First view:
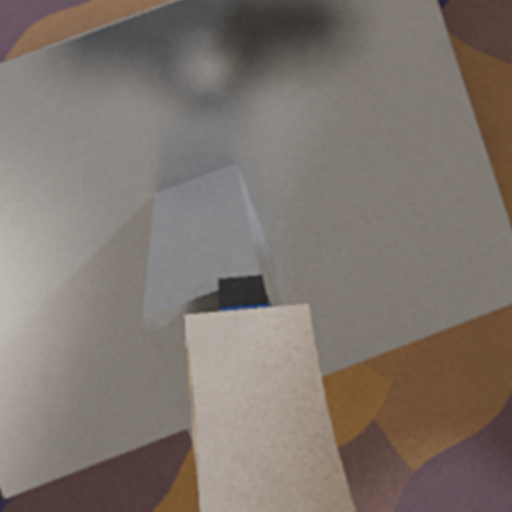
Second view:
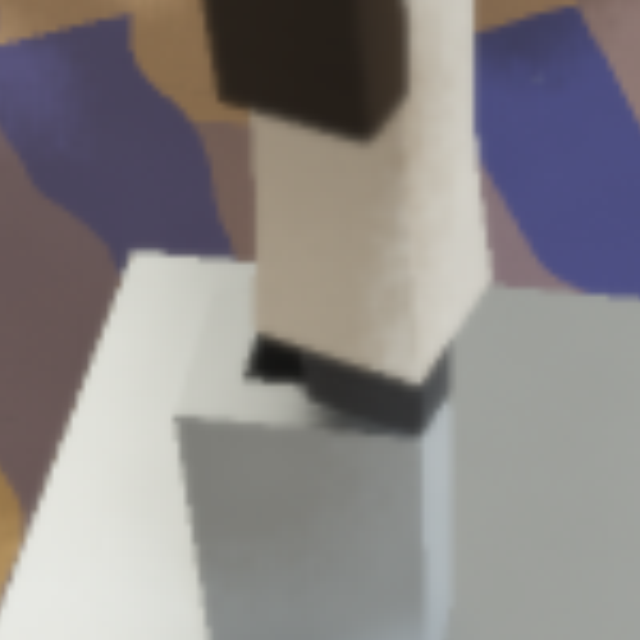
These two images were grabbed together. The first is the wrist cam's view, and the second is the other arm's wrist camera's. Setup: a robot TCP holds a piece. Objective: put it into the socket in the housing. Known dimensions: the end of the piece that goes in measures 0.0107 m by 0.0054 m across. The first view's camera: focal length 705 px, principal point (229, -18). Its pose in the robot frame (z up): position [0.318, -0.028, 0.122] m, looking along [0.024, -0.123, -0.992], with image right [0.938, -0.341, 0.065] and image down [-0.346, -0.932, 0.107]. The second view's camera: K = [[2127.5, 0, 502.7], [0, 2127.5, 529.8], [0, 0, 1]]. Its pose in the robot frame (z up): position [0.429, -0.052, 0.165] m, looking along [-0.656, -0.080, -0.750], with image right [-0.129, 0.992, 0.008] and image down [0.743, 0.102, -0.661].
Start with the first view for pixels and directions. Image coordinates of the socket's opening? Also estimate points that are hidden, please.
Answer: (229, 368)
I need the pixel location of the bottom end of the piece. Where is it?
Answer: (242, 315)
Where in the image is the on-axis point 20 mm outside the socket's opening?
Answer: (243, 504)
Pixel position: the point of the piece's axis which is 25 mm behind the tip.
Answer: (265, 480)
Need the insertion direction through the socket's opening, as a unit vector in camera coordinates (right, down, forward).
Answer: [-0.06, -0.11, 0.99]
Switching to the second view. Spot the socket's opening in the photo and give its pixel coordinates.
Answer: (314, 362)
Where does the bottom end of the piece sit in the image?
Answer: (378, 399)
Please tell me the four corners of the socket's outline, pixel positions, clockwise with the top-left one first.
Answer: (256, 332), (384, 345), (373, 393), (241, 380)
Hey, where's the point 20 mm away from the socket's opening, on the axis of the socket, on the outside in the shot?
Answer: (298, 175)
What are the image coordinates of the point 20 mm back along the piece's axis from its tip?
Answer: (368, 211)
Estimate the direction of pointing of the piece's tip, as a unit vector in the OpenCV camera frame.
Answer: [-0.01, 0.66, 0.75]
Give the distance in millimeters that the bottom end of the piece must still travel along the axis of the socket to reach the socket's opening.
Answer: 0.3 mm
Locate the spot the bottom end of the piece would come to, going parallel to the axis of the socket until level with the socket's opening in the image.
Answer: (378, 401)
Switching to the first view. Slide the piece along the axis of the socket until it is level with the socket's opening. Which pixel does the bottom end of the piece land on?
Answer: (242, 314)
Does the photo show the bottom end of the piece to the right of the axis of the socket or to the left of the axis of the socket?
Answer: Right
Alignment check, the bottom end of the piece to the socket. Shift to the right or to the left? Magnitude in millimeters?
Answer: Left, 2.3 mm
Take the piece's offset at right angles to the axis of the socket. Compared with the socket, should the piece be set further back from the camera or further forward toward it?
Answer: Further back
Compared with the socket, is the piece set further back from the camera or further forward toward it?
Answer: Further forward
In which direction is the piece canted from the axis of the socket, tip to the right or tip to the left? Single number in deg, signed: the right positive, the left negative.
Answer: 0
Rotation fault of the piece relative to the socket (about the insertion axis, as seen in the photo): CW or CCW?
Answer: CW
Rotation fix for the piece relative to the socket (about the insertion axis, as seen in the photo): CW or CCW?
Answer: CCW
